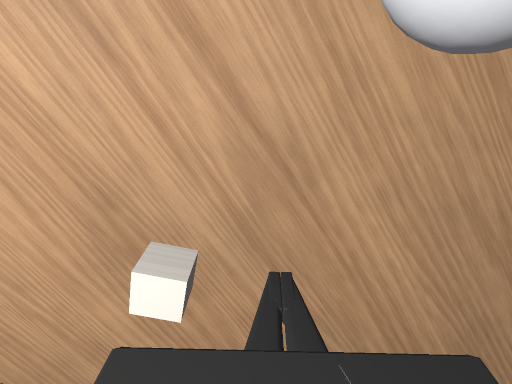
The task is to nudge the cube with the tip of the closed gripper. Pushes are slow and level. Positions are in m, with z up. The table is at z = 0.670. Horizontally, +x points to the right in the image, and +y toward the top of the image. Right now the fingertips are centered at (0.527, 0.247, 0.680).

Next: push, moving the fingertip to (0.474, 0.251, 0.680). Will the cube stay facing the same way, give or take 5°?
No

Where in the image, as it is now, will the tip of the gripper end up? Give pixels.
(182, 270)
